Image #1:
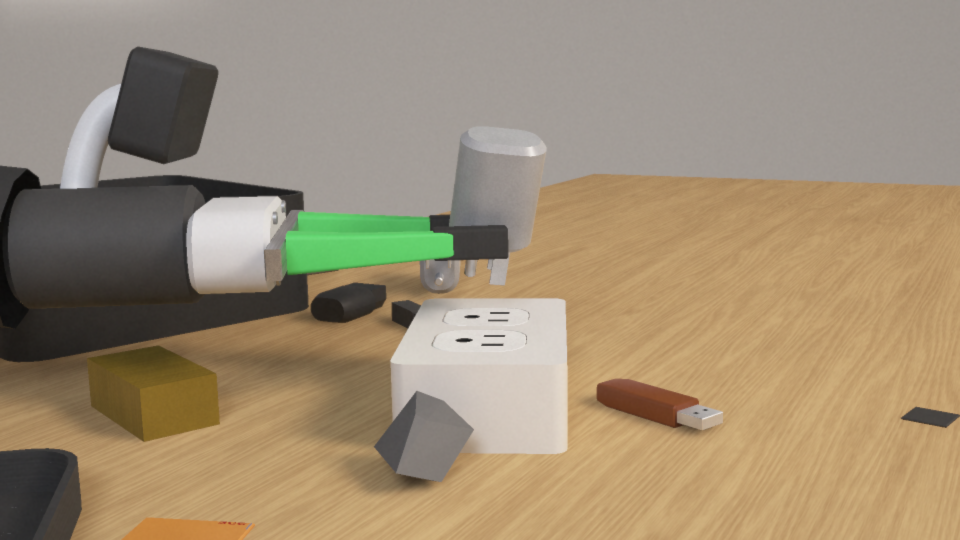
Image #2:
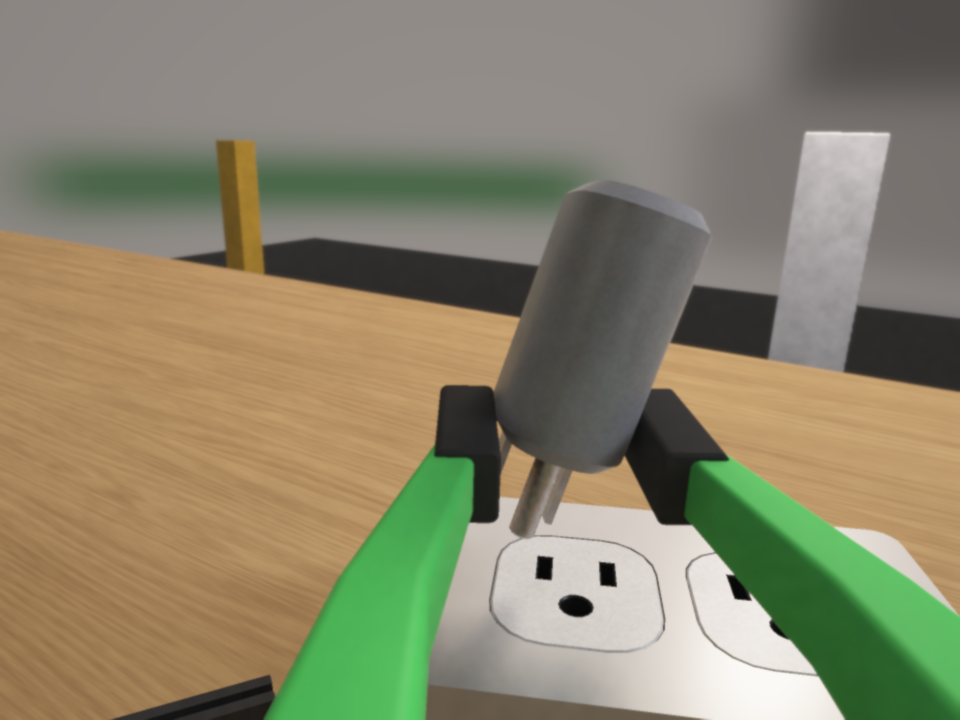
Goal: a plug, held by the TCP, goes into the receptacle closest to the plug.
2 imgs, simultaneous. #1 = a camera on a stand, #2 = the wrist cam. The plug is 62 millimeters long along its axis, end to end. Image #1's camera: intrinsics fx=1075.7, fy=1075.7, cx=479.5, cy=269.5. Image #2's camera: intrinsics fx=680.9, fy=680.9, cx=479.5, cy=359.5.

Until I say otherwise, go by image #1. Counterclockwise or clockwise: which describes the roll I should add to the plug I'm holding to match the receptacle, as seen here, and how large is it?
Clockwise, 9°.
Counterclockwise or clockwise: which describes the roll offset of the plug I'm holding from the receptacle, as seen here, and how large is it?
Counterclockwise, 9°.
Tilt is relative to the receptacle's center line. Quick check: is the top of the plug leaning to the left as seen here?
No.
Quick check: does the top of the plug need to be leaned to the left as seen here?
Yes.
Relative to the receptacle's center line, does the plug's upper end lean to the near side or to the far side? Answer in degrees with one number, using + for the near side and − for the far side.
17
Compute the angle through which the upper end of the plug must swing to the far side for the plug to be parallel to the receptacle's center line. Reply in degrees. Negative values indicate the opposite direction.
17
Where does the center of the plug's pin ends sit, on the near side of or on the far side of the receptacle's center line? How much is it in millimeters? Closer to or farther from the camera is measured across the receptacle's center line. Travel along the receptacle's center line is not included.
12.0 mm to the far side
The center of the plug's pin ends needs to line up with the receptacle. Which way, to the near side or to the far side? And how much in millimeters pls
12.0 mm to the near side
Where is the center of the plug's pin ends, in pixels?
x=483, y=276
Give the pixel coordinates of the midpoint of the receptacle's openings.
x=486, y=316
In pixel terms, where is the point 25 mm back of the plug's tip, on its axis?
x=491, y=222
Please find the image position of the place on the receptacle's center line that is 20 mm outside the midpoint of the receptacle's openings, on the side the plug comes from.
x=485, y=268
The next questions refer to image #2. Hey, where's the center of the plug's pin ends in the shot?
x=517, y=520
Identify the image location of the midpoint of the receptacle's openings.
x=575, y=586
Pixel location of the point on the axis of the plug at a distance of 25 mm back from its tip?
x=563, y=398
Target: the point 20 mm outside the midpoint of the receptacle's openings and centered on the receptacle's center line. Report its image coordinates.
x=583, y=495
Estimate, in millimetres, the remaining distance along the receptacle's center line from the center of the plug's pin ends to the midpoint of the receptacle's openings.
14.5 mm
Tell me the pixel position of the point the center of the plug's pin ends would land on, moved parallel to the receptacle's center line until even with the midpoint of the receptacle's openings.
x=514, y=585
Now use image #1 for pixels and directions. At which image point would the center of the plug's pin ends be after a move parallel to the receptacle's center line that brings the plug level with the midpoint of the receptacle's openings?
x=484, y=310
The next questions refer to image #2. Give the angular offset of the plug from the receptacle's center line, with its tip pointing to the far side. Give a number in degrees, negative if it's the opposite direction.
-10
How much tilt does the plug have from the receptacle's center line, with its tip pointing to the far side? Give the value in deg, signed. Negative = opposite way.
-10
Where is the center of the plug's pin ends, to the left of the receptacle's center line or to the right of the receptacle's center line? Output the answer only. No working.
Left
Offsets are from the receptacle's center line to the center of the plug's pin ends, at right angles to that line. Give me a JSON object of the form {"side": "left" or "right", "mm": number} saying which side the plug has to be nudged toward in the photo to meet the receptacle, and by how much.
{"side": "right", "mm": 12.0}
